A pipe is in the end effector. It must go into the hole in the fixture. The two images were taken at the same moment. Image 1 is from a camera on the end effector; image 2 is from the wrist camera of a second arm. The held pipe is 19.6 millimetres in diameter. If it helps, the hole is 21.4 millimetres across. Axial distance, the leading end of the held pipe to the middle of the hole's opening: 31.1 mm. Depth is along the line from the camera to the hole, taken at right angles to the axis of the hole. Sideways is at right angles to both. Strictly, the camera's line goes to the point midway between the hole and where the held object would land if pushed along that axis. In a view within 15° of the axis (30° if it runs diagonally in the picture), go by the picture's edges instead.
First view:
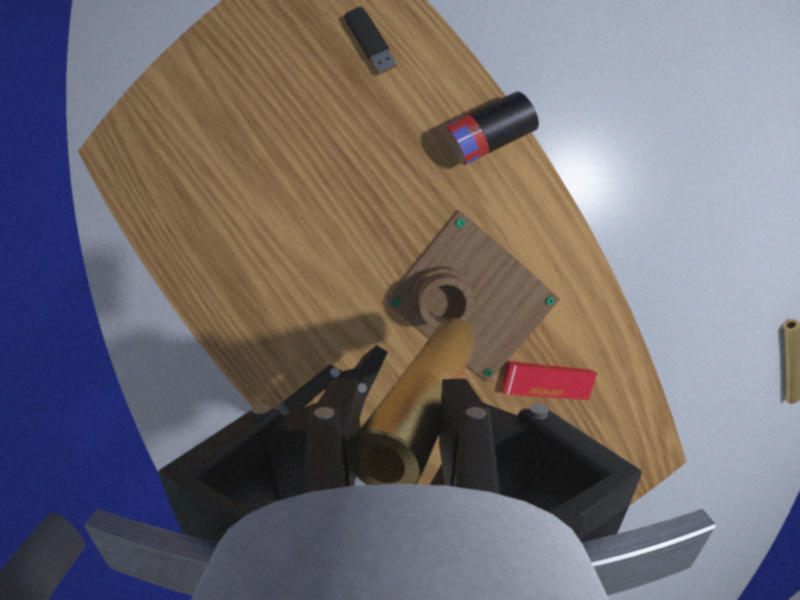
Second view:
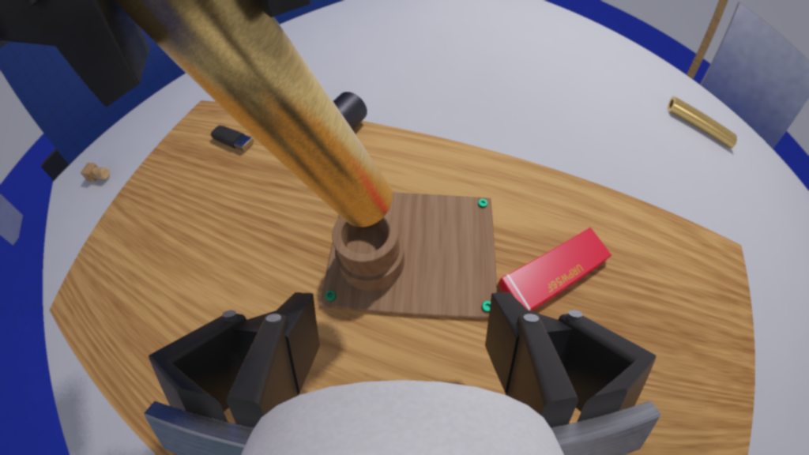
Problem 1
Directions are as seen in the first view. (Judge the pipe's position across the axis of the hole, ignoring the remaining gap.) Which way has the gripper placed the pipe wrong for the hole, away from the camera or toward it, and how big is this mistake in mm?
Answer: Away from the camera, 8.0 mm.
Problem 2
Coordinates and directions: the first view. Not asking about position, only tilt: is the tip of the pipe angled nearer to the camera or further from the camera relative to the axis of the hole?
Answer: further
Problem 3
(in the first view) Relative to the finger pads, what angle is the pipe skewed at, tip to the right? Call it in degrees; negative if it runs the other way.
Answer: 18
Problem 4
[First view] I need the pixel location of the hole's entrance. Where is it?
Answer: (446, 304)
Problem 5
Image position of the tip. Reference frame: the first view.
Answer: (454, 338)
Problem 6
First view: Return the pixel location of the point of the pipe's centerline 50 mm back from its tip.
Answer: (430, 382)
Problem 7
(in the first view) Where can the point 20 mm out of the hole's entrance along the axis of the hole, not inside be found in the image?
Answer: (451, 314)
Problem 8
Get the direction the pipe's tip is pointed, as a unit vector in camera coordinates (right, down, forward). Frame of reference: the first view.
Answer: [0.30, -0.22, 0.93]
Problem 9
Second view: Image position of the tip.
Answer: (365, 200)
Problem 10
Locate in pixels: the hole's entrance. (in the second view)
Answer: (364, 231)
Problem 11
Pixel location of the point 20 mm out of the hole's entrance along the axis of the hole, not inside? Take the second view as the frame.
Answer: (357, 204)
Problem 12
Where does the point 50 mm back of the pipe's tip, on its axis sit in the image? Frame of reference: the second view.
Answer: (282, 105)
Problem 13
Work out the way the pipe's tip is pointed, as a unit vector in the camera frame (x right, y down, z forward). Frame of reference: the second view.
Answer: [0.29, 0.36, 0.89]
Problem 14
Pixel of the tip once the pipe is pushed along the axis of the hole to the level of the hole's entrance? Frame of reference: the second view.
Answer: (375, 244)
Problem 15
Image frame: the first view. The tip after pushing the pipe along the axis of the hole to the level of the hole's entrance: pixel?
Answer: (447, 319)
